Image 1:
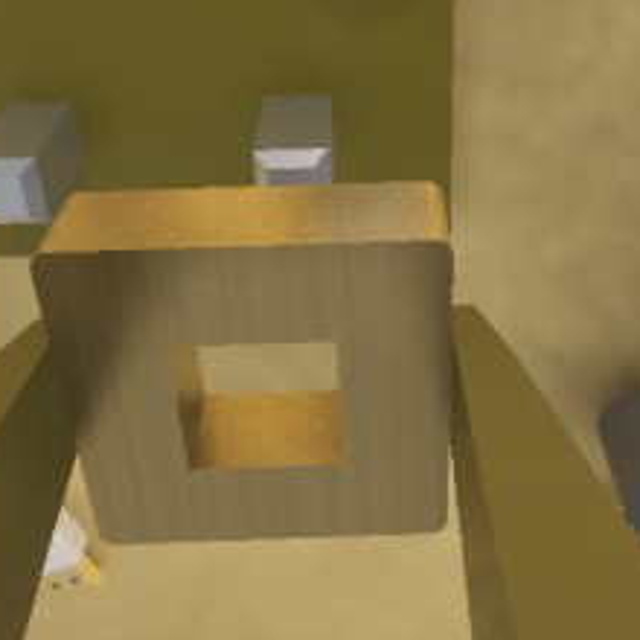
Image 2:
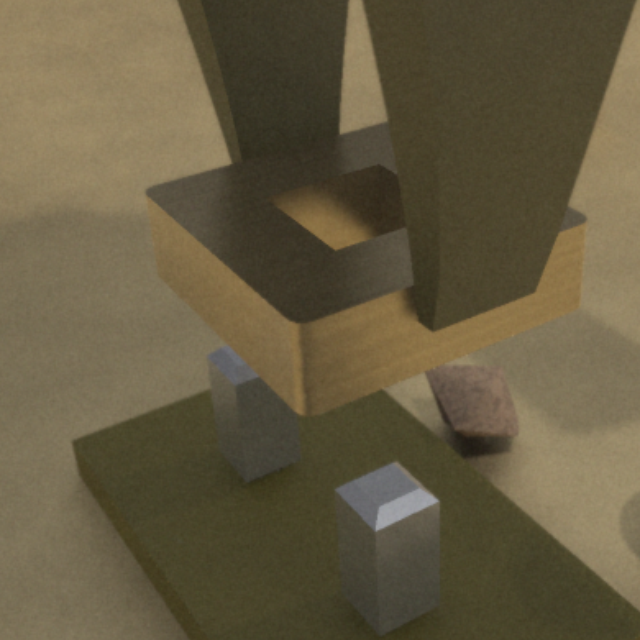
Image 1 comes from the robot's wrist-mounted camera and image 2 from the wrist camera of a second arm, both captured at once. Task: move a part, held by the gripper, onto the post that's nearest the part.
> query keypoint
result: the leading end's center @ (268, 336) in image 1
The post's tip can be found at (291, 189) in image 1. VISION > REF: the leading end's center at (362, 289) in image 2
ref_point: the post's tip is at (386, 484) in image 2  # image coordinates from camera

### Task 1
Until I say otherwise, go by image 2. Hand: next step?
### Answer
It's lined up and straight, so push it straight on.
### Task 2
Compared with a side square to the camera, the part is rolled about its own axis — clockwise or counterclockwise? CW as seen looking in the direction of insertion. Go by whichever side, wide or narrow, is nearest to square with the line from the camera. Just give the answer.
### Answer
counterclockwise
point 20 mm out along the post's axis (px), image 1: (282, 263)
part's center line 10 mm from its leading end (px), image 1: (261, 395)
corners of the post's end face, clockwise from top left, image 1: (266, 168), (313, 167), (316, 208), (270, 210)
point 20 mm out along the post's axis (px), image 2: (381, 368)
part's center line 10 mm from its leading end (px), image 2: (359, 218)
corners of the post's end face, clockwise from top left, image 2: (352, 480), (392, 462), (419, 488), (379, 506)
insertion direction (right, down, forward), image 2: [0.02, 0.85, 0.53]
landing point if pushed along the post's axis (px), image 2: (372, 486)
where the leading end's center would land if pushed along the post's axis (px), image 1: (287, 200)
